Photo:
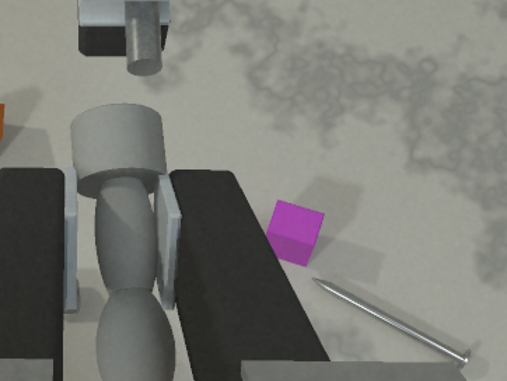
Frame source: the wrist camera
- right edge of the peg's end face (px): (162, 66)
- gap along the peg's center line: 0.7 cm
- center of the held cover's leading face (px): (115, 122)

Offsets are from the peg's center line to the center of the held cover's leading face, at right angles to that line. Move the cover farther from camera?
No

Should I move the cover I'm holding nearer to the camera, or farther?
I should move it nearer.

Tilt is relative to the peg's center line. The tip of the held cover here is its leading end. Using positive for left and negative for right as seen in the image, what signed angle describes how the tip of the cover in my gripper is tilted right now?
3°

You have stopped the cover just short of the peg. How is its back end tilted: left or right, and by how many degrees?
Right, 3°
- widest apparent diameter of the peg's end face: 36 px
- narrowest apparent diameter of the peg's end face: 17 px
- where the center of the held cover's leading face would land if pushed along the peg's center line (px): (114, 84)
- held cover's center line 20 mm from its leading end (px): (125, 233)
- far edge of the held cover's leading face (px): (117, 139)
